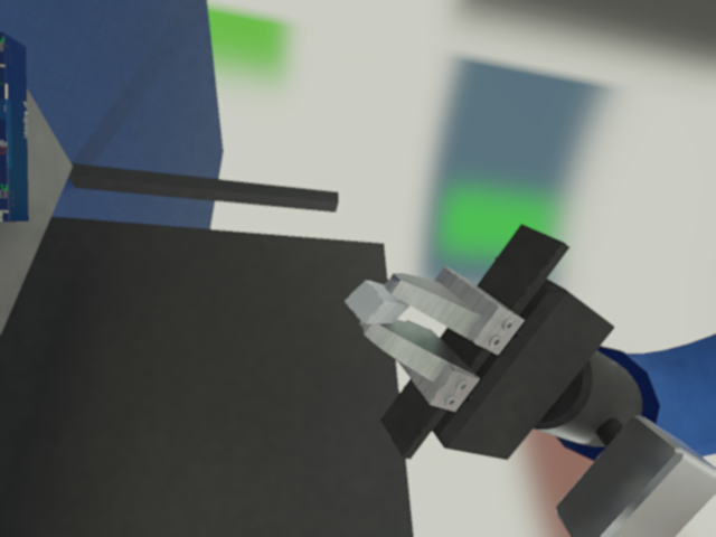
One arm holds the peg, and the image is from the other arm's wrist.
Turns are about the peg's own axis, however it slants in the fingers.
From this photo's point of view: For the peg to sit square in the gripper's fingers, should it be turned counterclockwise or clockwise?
counterclockwise
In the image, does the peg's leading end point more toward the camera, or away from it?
toward
